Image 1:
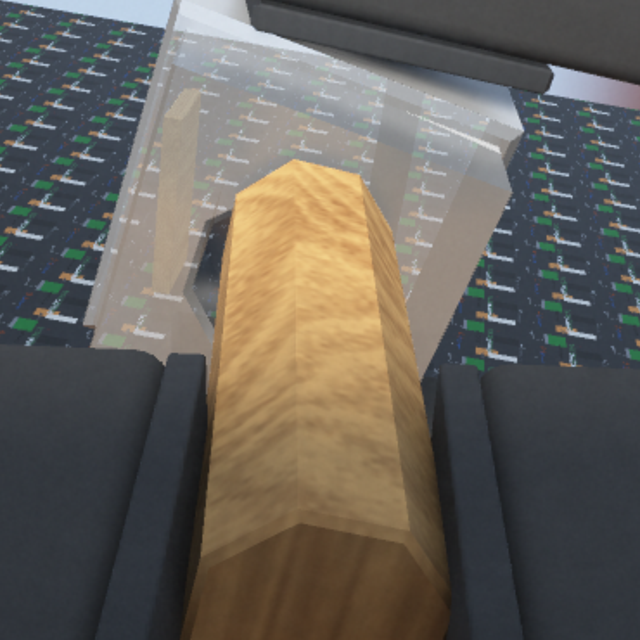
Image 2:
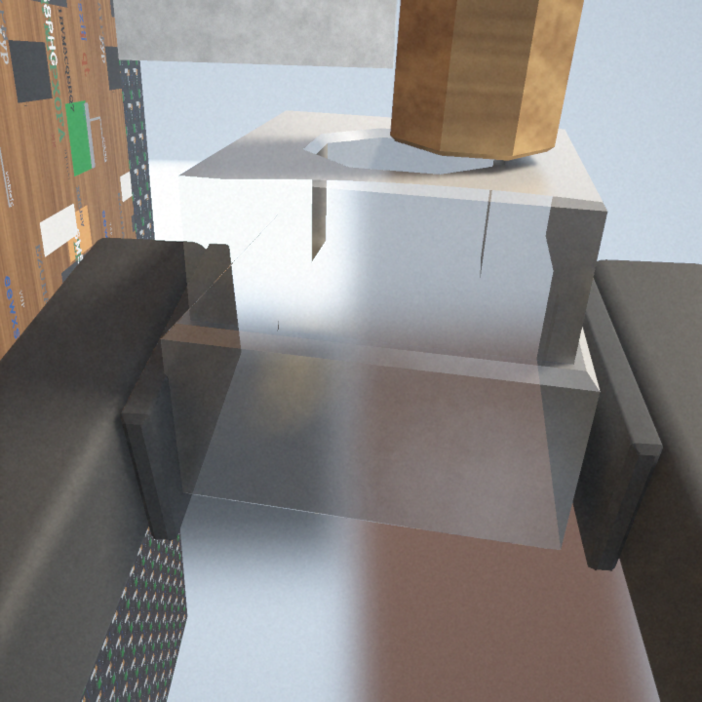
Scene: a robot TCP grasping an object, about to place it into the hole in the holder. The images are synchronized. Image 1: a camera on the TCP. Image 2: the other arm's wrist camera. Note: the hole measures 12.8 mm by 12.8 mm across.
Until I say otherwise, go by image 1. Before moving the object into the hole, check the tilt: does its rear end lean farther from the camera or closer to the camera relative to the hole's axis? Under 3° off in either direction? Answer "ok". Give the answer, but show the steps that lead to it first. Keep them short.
Tip at (306, 241)
30 mm back along its center line: (314, 468)
If it were straight, that would be at (290, 473)
The difference has a component of 5.9 px closer to the camera
At about 16.62 px/mm, that's 5.9 / 16.62 = 0.4 mm
Its rear end leans asin(0.4 / 30) = 1° that way, so its tip points farther from the camera
Answer: ok
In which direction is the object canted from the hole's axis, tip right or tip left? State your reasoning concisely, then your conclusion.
Tip at (306, 241)
30 mm back along its center line: (314, 468)
If it were straight, that would be at (290, 473)
The difference has a component of 22.9 px right
At about 19.75 px/mm, that's 22.9 / 19.75 = 1.2 mm
Its rear end leans asin(1.2 / 30) = 2° that way, so its tip points left
Answer: Left
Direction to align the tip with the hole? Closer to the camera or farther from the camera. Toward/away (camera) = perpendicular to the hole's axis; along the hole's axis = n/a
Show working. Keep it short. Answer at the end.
Image 1: tip at (306, 241), hole at (284, 289)
Image 2: tip at (468, 139), hole at (406, 148)
Let g be the gap along the axis, d the offset away from image 1's camera, and s the offset to the right in image 1
s ≈ 1.3 mm
In image 1 it looks -3.4 mm out along the axis: 0.42 g + 0.91 d - 0.02 s = -3.4
In image 2 it looks 0.8 mm out along the axis: 0.98 g - 0.04 d - 0.2 s = 0.8
Solving: g = 0.9 mm, d = -4.1 mm
Answer: Farther
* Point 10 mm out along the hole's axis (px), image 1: (278, 352)
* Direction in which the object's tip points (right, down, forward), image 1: [0.01, -0.59, 0.81]
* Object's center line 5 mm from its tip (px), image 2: (478, 63)
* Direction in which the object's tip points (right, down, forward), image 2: [-0.05, 0.86, 0.51]
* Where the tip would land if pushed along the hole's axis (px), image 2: (466, 152)
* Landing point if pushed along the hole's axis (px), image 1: (307, 236)
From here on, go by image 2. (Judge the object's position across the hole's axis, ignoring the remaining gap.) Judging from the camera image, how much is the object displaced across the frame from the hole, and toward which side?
4.4 mm toward the right
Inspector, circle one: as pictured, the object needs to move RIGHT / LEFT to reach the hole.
Left
